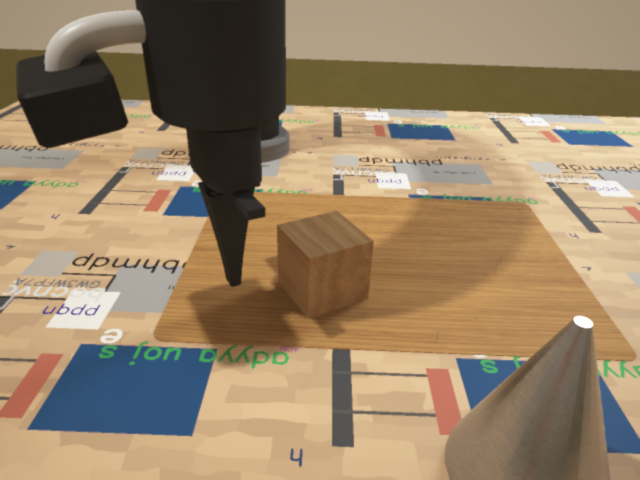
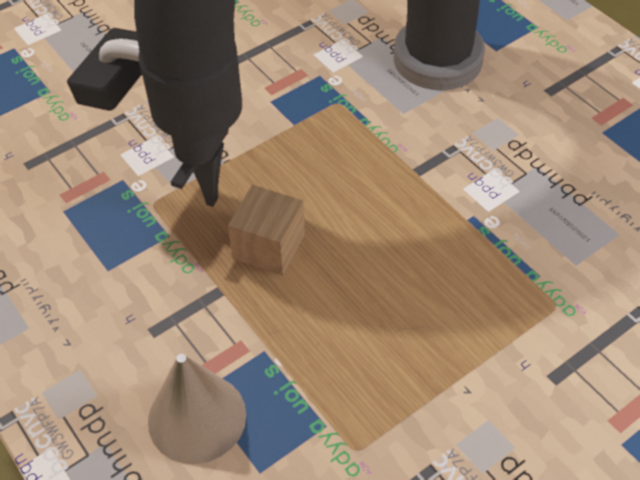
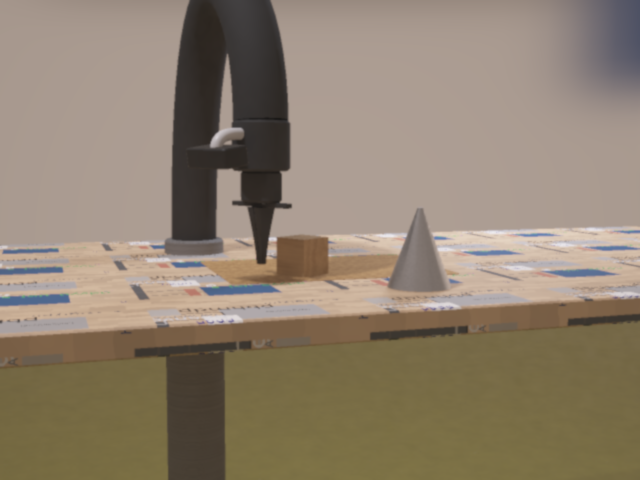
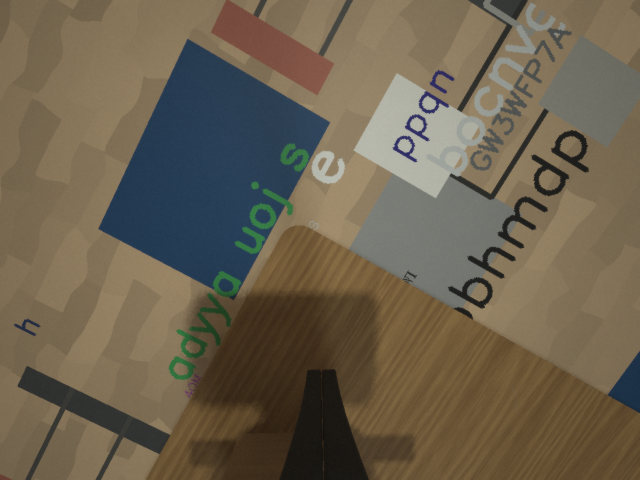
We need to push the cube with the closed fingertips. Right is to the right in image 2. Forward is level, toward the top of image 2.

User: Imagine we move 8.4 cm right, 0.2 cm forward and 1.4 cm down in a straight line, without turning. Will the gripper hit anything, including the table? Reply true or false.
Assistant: true
